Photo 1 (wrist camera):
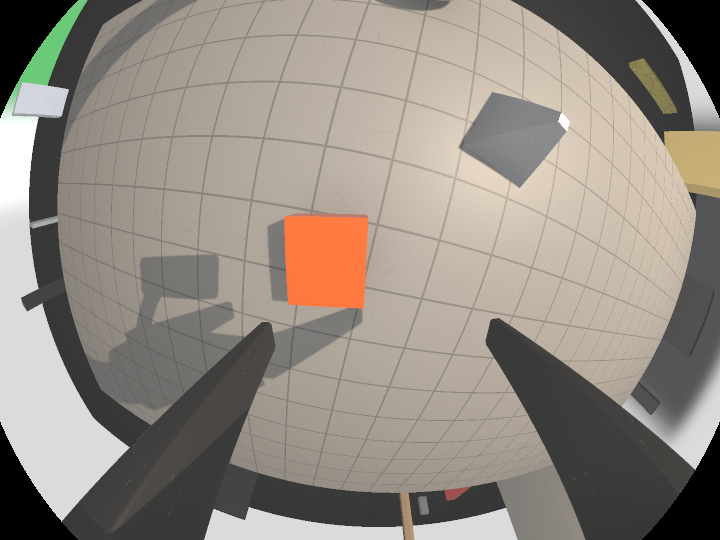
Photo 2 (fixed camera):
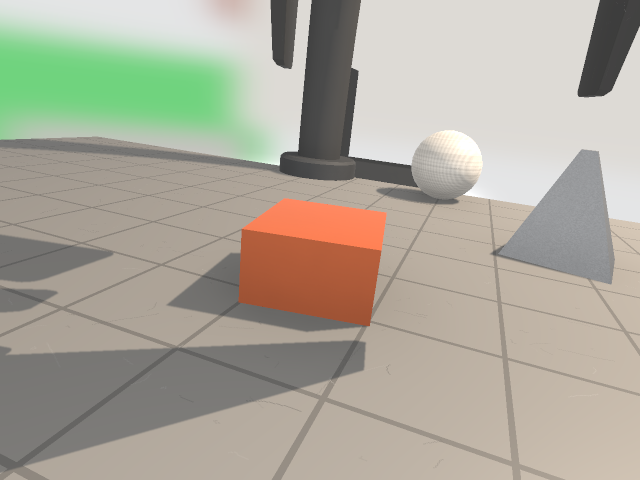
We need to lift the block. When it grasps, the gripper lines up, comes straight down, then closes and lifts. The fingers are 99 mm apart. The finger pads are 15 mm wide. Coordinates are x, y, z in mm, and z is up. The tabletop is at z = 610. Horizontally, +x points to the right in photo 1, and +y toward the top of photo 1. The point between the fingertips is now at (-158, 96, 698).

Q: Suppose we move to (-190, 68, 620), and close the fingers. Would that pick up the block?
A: No
